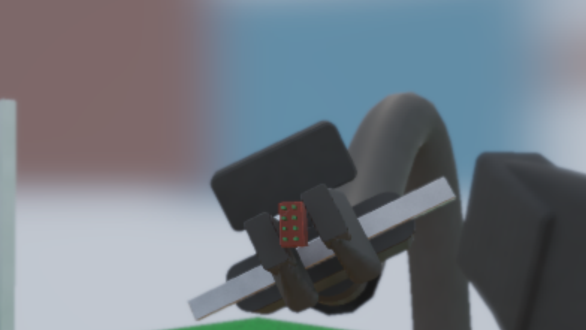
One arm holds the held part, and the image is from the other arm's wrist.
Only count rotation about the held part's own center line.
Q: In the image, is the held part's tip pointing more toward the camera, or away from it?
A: toward
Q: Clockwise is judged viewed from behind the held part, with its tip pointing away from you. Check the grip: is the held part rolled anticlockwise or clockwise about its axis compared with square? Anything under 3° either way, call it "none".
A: anticlockwise
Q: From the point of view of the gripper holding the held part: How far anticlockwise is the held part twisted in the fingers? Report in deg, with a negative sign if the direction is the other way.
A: 23
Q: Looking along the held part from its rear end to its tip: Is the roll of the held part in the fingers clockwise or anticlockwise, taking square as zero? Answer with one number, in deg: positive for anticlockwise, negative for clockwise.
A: 23
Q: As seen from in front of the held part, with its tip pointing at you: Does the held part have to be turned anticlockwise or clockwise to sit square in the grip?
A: anticlockwise
